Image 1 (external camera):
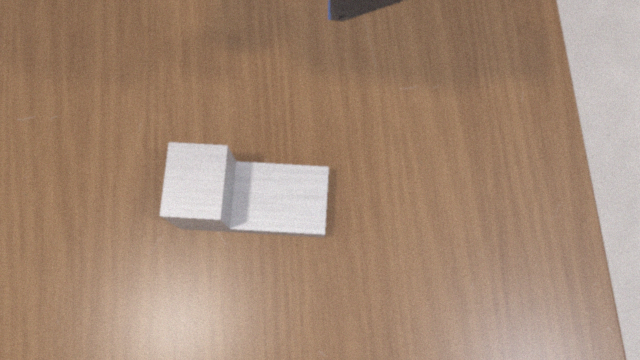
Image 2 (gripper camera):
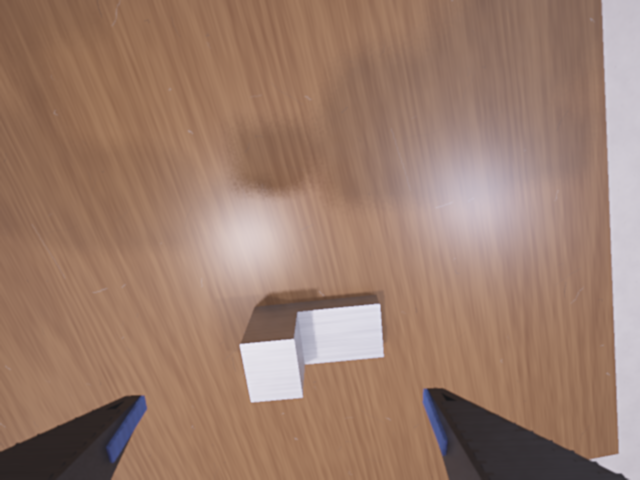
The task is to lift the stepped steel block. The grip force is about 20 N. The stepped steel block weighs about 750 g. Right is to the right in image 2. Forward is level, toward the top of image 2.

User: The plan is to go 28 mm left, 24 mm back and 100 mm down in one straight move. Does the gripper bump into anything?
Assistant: No
